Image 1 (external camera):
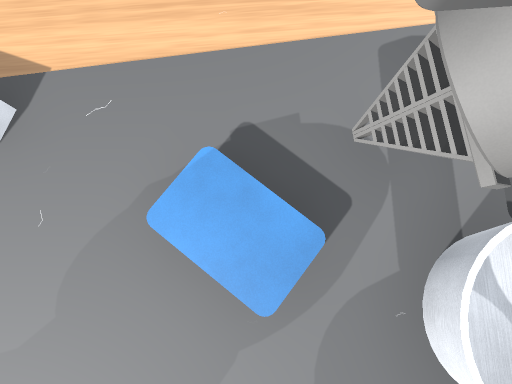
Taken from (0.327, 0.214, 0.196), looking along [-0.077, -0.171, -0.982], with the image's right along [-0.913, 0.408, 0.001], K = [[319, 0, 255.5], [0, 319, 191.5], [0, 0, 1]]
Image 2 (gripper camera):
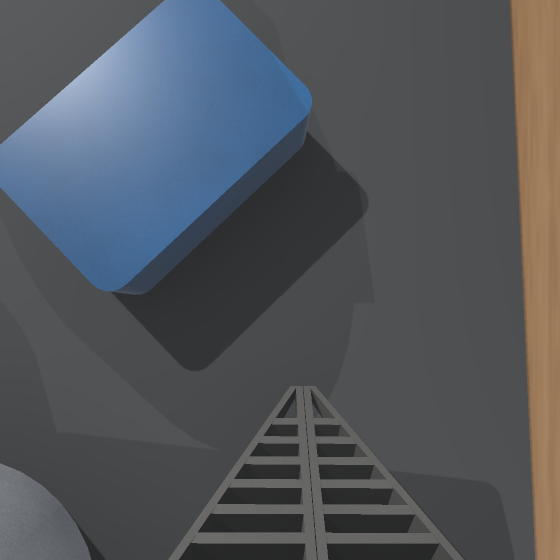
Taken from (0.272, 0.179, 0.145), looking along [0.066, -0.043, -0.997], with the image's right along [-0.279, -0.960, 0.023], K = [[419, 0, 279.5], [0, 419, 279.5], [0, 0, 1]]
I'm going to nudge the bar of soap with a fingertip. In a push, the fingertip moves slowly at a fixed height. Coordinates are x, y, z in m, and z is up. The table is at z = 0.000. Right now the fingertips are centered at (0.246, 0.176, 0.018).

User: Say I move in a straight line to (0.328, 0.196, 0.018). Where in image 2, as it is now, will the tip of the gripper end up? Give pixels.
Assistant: (166, 150)

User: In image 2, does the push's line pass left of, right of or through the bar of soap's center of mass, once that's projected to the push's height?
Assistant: Through it

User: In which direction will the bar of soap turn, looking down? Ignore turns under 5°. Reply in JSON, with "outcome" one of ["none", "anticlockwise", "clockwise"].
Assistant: {"outcome": "none"}

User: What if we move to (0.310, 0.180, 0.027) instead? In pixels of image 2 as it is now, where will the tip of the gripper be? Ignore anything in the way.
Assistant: (229, 184)

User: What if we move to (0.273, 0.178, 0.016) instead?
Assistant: (270, 306)
